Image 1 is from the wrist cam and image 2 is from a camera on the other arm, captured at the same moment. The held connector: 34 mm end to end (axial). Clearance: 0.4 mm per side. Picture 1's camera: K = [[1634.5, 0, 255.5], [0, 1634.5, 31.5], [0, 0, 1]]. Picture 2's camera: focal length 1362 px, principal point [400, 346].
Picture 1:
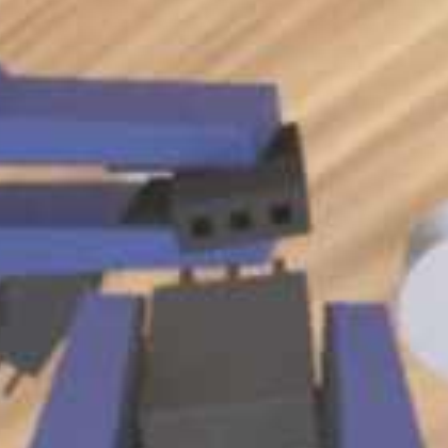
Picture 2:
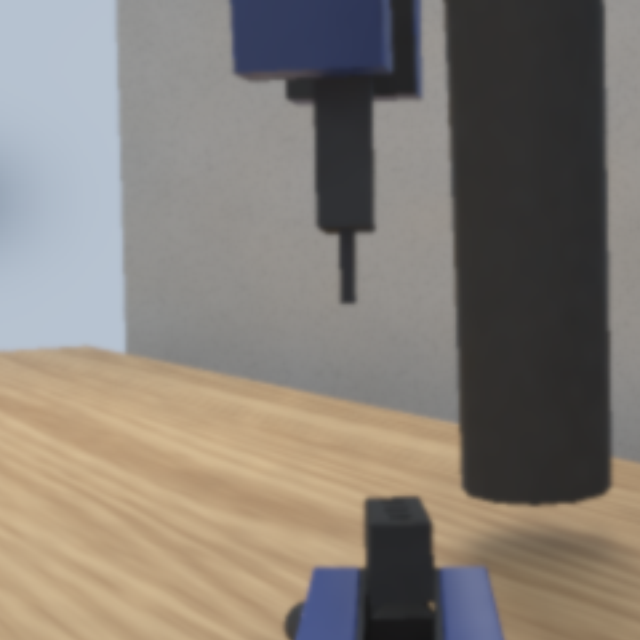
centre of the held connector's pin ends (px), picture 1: [233, 269]
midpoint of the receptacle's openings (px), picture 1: [240, 222]
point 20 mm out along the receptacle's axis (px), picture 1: [240, 296]
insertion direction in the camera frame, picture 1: [-0.01, -0.31, 0.95]
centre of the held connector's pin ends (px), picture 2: [348, 302]
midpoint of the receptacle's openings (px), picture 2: [396, 508]
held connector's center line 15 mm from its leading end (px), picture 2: [346, 166]
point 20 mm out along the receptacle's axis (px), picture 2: [393, 329]
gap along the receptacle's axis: 23.1 mm
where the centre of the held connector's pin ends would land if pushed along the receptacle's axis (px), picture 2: [352, 509]
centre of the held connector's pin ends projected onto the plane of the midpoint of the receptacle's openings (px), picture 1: [234, 185]
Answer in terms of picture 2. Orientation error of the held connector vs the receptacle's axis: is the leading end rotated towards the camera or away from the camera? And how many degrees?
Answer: 0°
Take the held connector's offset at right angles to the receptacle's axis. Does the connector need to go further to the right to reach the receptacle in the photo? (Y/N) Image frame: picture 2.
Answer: Y
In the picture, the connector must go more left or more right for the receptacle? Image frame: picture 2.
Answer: More right
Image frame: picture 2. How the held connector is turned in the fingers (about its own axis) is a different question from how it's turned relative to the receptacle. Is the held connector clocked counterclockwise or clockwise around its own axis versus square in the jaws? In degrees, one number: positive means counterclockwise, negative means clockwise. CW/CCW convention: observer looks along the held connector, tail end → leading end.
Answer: 9
